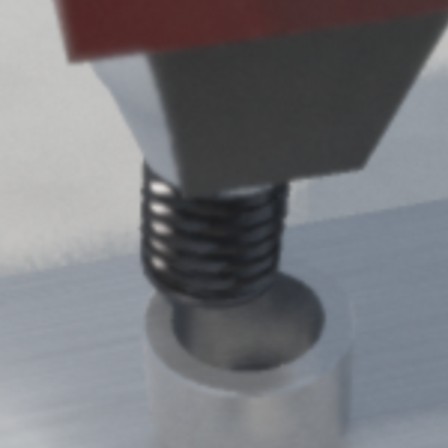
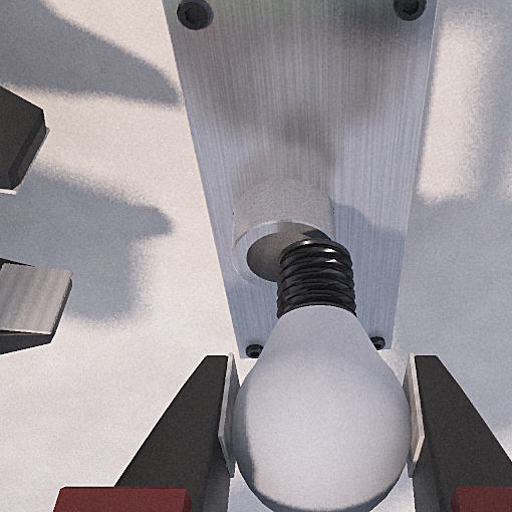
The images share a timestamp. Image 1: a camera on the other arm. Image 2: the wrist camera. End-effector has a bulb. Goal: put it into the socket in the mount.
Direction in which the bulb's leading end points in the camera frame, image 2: [-0.04, -0.76, 0.64]
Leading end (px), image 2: (314, 258)
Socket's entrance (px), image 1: (247, 317)
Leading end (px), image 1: (209, 265)
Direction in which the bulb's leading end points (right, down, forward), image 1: [-0.06, 0.74, 0.67]
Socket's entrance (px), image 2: (285, 258)
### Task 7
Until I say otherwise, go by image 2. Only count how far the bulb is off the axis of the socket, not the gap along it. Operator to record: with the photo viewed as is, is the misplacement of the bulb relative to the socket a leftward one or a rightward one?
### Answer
Rightward
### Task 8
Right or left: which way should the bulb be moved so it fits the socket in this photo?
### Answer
left
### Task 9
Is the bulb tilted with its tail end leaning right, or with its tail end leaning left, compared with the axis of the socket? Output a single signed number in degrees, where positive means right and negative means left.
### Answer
-1.4
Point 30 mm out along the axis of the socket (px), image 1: (242, 99)
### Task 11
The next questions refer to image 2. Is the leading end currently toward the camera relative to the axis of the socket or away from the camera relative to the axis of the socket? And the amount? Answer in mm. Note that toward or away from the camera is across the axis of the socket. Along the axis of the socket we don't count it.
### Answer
Toward, 3 mm
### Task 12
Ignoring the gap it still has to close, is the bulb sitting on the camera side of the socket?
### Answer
Yes
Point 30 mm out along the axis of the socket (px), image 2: (288, 375)
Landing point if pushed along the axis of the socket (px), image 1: (210, 284)
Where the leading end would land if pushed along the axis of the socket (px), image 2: (313, 248)
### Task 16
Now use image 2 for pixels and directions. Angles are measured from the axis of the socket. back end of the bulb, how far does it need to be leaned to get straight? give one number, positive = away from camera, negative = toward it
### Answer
-5.6°
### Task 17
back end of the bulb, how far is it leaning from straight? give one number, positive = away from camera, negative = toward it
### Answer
+5.6°
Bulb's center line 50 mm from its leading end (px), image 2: (324, 503)
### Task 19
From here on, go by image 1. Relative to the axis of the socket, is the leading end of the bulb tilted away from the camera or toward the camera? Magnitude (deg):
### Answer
Away, 0.2°
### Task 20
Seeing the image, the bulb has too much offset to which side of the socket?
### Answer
The left
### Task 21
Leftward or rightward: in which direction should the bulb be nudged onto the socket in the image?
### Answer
Rightward
